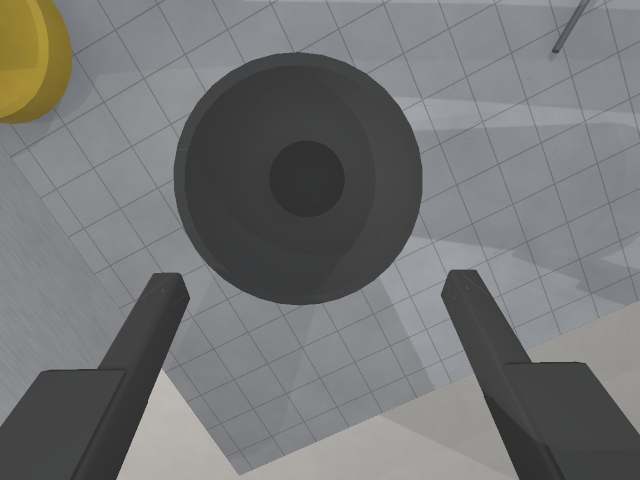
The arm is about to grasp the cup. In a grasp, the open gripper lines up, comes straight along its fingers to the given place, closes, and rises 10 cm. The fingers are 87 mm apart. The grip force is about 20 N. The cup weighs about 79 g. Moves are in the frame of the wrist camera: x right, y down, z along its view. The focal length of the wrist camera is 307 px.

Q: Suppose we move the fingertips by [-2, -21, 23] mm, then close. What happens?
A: It's held firmly, and lifts cleanly.

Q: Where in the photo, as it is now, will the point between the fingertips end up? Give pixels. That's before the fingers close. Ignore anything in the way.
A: [312, 225]

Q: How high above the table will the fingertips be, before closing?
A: 84 mm
